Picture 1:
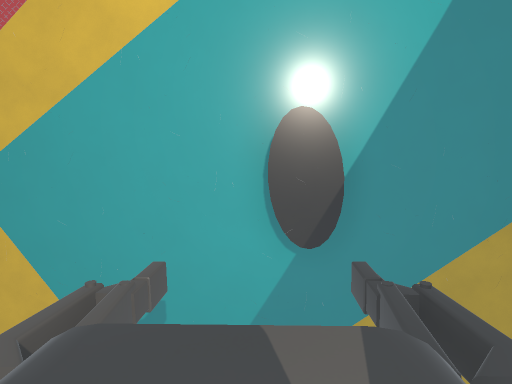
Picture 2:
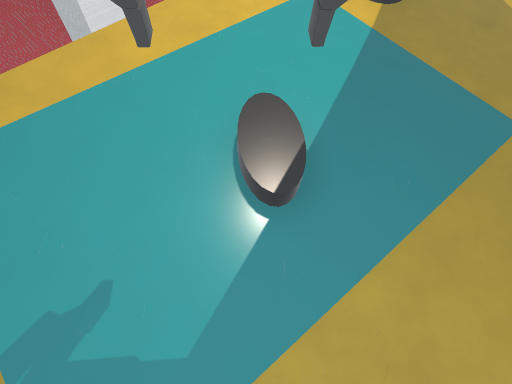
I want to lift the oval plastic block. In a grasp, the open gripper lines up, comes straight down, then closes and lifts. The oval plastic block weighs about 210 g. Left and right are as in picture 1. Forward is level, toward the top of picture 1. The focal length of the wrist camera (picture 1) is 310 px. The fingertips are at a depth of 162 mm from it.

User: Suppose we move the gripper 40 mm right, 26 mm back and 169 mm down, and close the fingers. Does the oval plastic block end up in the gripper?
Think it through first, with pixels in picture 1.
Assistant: Open fingertips: [258, 240] and [349, 240]
Their height above the table: 6 mm
Way in: clear.
The fingers overlap it by 23 mm from their tips.
They meet a corner or a slope.
That's too steep for friction to hold.
Answer: No.
